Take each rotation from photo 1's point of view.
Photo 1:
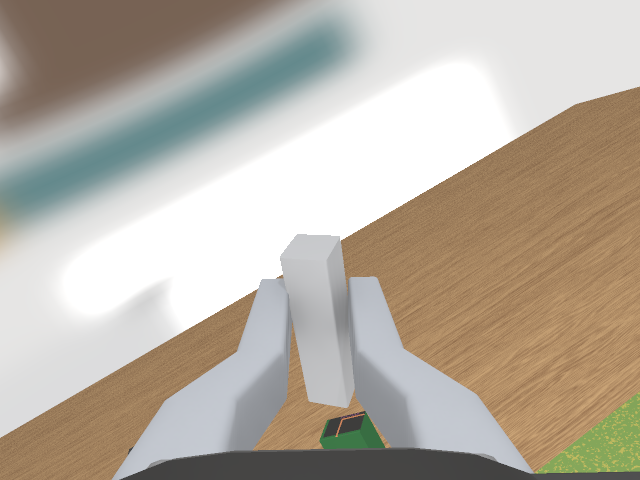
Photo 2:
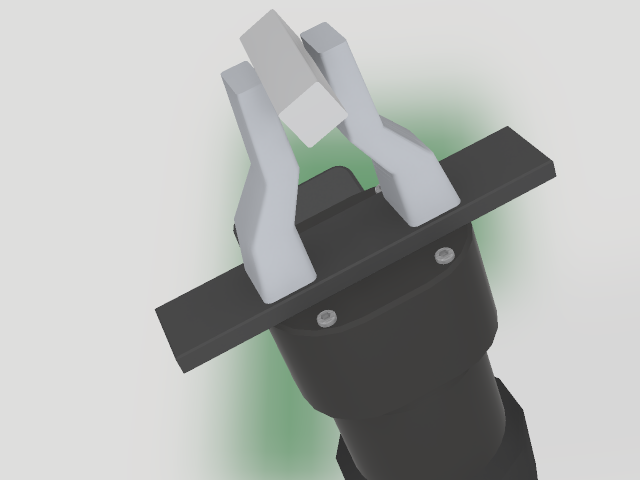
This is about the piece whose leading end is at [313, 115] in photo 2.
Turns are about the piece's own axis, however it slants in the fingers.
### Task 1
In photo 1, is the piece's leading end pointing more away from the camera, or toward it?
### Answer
away

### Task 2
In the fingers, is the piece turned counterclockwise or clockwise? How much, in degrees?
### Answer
20 degrees clockwise
